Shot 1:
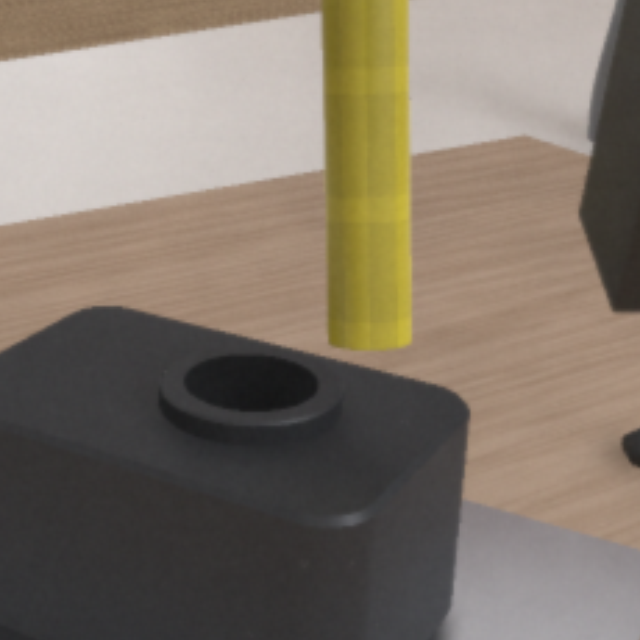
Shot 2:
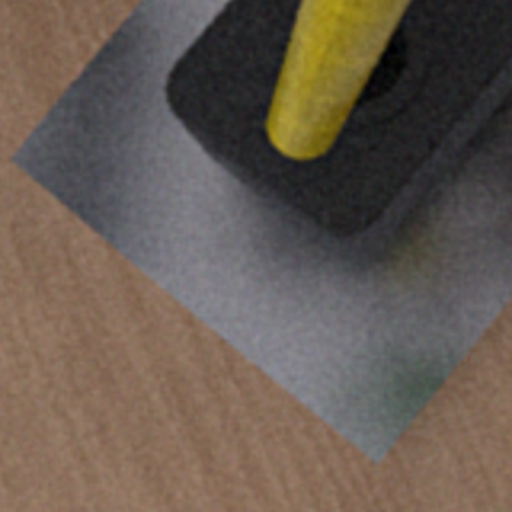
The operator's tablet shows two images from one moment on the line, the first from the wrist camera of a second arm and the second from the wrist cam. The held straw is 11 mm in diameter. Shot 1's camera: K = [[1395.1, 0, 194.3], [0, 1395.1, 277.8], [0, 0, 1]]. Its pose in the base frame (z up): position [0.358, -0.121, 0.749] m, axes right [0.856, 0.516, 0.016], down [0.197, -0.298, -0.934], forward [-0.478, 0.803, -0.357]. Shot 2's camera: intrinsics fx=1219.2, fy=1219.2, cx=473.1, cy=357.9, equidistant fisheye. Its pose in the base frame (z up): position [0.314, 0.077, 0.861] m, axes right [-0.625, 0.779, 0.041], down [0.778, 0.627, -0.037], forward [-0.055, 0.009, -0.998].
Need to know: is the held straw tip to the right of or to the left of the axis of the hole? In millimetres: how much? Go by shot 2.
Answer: 10.8 mm left
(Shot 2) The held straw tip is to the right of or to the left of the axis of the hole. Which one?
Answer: Left
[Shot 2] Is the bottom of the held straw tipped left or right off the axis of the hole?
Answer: Left
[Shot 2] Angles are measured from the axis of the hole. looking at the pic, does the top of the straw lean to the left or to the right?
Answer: right
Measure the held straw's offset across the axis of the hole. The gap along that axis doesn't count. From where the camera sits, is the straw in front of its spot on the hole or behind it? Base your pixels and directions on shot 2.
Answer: in front
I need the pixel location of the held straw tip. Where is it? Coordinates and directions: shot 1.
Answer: (369, 341)
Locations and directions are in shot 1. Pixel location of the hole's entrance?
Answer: (251, 381)
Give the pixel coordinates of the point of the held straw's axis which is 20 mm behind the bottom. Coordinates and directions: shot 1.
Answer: (367, 189)
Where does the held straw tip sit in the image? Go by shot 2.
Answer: (302, 124)
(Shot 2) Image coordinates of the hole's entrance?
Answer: (351, 51)
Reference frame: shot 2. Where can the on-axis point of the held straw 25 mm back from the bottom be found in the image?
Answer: (321, 78)
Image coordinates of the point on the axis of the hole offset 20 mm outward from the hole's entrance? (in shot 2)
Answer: (344, 13)
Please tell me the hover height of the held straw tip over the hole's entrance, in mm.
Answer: 8.4
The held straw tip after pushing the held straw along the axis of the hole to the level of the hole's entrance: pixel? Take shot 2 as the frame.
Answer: (307, 136)
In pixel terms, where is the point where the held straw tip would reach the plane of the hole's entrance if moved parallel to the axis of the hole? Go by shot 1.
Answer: (365, 399)
